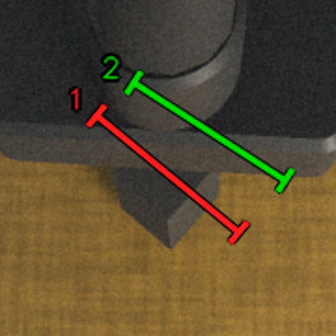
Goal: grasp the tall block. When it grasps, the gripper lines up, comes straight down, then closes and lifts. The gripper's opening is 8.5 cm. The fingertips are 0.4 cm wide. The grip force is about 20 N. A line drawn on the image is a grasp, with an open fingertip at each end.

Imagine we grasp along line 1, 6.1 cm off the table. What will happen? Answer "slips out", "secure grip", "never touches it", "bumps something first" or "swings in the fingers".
secure grip
